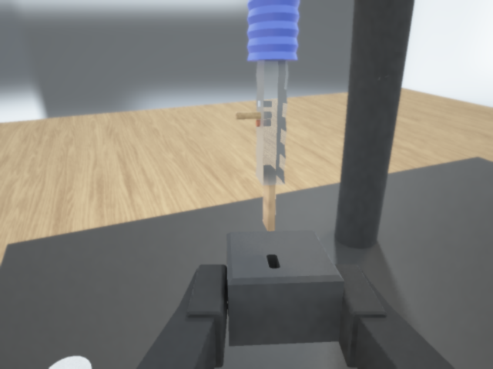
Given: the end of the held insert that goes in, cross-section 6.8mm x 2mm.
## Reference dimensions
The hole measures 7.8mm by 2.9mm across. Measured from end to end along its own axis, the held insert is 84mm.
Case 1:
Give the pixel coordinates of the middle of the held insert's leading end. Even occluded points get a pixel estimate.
x=268, y=226
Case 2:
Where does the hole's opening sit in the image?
x=273, y=261
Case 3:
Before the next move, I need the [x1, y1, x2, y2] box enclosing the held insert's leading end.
[262, 221, 275, 231]
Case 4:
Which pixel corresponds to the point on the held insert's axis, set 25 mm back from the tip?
x=270, y=131
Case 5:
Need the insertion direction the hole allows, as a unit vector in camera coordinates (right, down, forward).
[0.00, 0.96, 0.29]
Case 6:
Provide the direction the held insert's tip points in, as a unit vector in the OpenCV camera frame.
[0.00, 0.96, 0.29]
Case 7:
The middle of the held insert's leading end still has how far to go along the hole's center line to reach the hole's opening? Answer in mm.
9.6 mm
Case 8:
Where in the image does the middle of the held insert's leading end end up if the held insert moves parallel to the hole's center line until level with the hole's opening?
x=268, y=258
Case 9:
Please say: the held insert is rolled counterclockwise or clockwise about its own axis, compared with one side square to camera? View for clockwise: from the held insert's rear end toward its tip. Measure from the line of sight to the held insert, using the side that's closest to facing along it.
Counterclockwise
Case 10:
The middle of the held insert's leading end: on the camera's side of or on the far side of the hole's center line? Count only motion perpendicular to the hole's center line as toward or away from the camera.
Far side
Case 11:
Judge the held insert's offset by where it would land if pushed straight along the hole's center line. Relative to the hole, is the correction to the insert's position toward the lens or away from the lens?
Toward the lens
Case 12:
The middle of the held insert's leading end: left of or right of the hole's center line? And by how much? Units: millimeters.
1.4 mm left
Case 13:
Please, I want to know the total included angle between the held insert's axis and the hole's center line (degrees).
0
